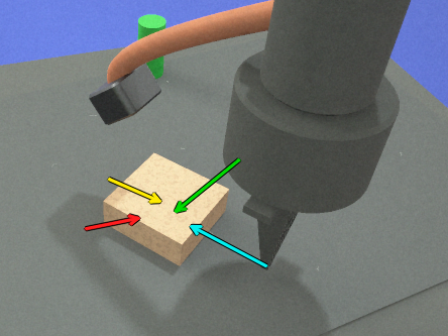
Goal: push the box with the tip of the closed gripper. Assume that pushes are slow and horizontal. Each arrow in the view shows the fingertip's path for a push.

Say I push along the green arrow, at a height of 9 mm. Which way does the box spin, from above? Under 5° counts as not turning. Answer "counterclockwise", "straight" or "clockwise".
clockwise
